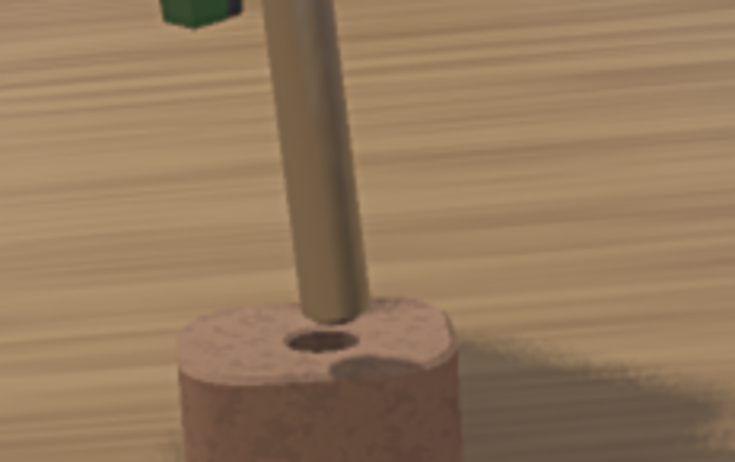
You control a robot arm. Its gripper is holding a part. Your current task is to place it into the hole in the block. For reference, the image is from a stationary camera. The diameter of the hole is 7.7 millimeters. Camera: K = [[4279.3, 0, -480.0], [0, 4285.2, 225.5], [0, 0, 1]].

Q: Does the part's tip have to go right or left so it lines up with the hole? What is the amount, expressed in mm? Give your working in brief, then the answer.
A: Leading end at [337, 316], hole at [323, 338]
Gap along the axis ≈ 5.4 mm
Pushed straight in, it lands at [340, 364]
Its miss has a component of 15.0 px right
Scale that way ≈ 9.52 px/mm
Offset = 15.0 / 9.52 = 1.6 mm
Final answer: Left, 1.6 mm
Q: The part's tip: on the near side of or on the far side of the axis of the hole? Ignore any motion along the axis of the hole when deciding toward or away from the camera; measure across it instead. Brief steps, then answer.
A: Leading end at [337, 316], hole at [323, 338]
Gap along the axis ≈ 5.4 mm
Pushed straight in, it lands at [340, 364]
Its miss has a component of 26.9 px to the near side
Scale that way ≈ 3.28 px/mm
Offset = 26.9 / 3.28 = 8.2 mm
Final answer: Near side
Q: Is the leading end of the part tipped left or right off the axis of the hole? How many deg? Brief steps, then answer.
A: Leading end at [337, 316]
30 mm back along its center line: [303, 47]
If it were straight, that would be at [320, 44]
The difference has a component of 17.4 px left
At about 9.84 px/mm, that's 17.4 / 9.84 = 1.8 mm
Its rear end leans asin(1.8 / 30) = 3° that way, so its leading end points right
Final answer: Right, 3 deg
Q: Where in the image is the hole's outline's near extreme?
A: [324, 351]
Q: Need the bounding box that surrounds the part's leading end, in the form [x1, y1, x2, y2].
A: [312, 307, 362, 326]
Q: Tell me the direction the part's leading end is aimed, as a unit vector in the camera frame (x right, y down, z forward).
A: [0.18, 0.93, 0.32]
